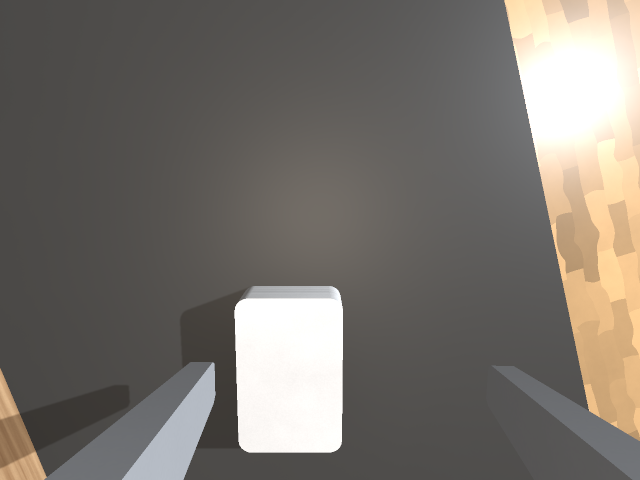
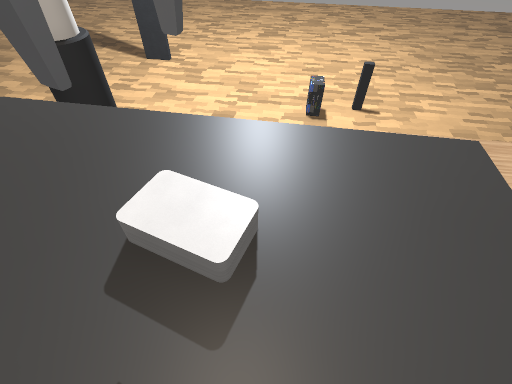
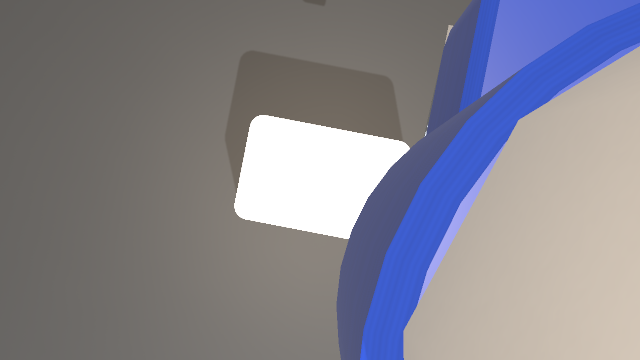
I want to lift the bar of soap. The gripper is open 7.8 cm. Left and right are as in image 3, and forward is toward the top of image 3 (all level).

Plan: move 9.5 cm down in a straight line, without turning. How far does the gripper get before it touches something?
About 8.5 cm
